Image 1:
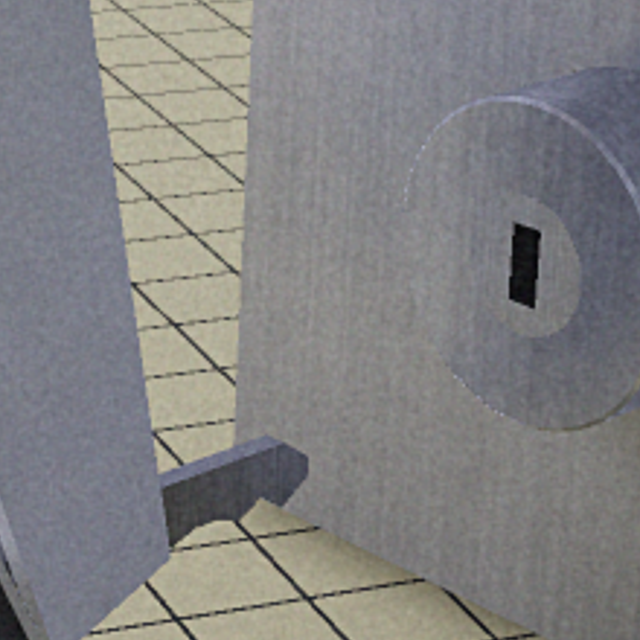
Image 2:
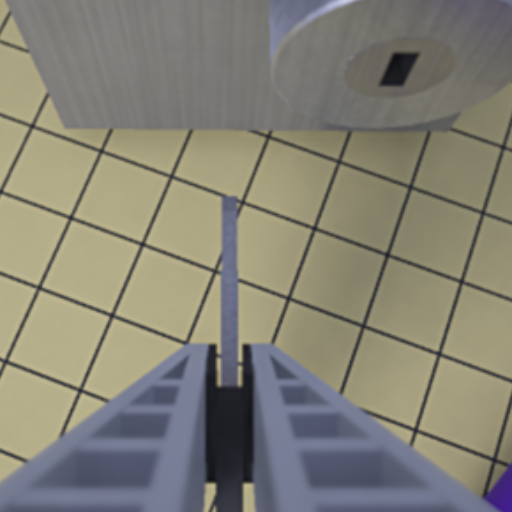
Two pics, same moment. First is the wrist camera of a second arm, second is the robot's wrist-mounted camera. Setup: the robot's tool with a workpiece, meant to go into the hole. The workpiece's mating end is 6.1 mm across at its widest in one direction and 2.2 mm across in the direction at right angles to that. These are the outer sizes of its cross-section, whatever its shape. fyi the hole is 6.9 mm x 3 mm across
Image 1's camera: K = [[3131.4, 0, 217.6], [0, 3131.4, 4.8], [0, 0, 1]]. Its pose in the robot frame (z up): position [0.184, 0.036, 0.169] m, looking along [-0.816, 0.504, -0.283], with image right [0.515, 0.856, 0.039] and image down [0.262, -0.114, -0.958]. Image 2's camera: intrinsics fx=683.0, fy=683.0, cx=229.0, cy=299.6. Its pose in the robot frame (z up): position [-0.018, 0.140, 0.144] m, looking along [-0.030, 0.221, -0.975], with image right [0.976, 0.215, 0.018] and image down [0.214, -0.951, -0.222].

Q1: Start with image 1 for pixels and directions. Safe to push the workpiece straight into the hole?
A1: Not yet. Move the workpiece 9.2 mm up in the image and 27.4 mm closer to the camera. Then guide it straight in.
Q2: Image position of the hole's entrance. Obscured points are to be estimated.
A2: (524, 265)
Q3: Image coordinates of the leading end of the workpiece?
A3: (298, 462)
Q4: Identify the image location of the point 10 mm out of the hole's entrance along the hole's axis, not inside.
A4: (442, 293)
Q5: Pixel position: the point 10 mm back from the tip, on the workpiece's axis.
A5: (215, 493)
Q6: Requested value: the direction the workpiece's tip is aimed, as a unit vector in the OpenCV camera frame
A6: [0.73, -0.17, 0.67]
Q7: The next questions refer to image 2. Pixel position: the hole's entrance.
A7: (398, 69)
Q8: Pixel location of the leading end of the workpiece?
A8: (229, 198)
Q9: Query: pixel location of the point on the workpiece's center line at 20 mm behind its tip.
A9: (229, 339)
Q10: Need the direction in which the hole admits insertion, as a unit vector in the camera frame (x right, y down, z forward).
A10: [0.00, -0.98, 0.22]
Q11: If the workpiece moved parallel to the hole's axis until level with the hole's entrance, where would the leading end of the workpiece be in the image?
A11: (229, 155)
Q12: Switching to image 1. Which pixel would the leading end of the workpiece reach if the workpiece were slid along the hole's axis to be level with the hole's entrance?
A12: (351, 442)
